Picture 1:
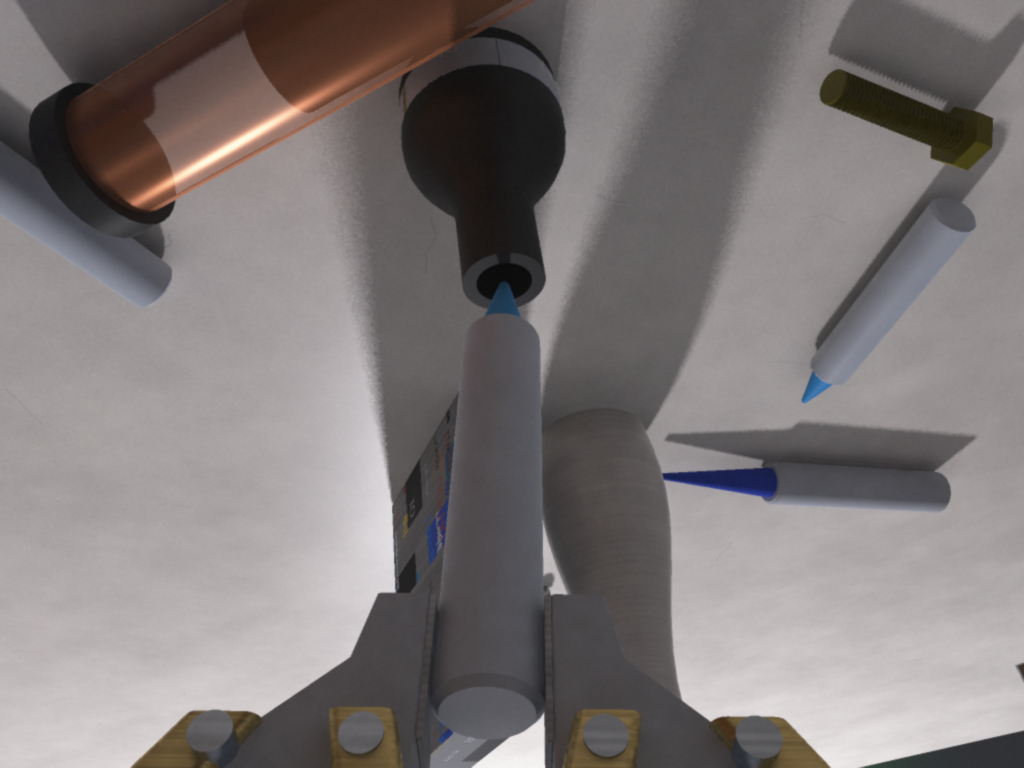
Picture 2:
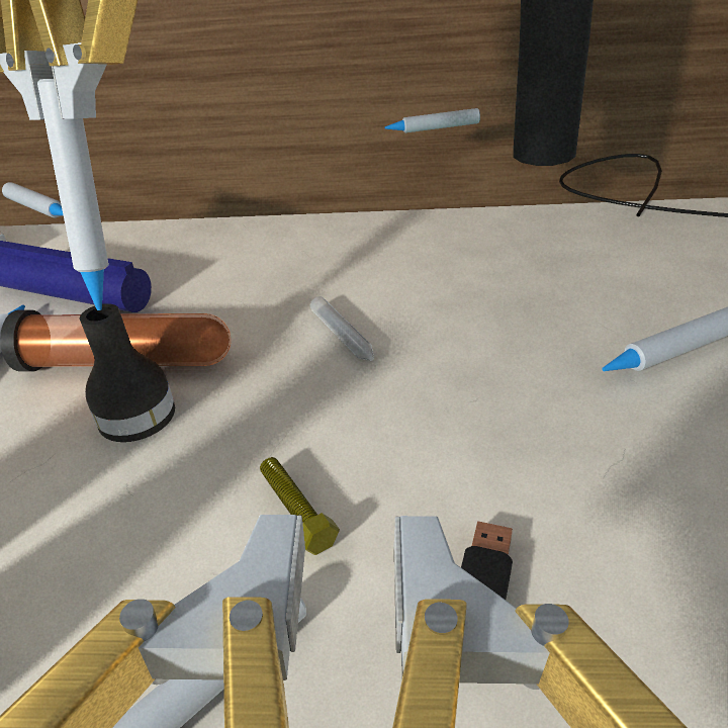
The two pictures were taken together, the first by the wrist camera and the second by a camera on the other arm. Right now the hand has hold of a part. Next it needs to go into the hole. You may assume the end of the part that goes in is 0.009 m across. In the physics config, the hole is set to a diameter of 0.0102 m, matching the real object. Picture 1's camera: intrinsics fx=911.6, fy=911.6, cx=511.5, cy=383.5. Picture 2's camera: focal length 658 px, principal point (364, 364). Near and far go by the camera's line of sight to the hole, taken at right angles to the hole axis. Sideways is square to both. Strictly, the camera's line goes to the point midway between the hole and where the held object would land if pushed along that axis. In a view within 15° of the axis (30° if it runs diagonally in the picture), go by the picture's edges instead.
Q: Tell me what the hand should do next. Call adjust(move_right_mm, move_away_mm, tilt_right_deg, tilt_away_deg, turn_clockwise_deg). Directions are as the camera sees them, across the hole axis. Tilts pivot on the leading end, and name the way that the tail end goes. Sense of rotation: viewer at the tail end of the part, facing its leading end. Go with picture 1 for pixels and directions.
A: adjust(0.1, 0.8, 6, 15, 0)
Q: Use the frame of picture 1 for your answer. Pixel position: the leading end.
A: (504, 285)
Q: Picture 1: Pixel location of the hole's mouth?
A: (504, 282)
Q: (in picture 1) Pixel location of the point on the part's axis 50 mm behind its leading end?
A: (496, 486)
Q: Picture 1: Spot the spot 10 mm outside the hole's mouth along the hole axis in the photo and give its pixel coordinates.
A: (510, 324)
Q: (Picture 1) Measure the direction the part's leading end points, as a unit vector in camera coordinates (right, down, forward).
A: [0.02, -0.64, 0.77]
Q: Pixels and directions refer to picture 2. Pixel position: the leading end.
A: (99, 309)
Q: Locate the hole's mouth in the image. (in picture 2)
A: (99, 313)
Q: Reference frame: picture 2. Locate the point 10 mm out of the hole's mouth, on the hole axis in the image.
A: (91, 292)
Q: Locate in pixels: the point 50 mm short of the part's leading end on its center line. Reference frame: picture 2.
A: (75, 179)
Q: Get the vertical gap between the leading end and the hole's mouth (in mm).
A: 1 mm
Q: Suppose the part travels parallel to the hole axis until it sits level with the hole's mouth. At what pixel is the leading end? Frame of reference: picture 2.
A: (100, 312)
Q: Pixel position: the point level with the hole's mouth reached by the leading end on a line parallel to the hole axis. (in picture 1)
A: (503, 279)
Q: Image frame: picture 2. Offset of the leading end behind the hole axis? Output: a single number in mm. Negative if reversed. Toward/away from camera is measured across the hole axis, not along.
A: 1
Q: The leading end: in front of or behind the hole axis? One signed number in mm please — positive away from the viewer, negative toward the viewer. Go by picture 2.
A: 1
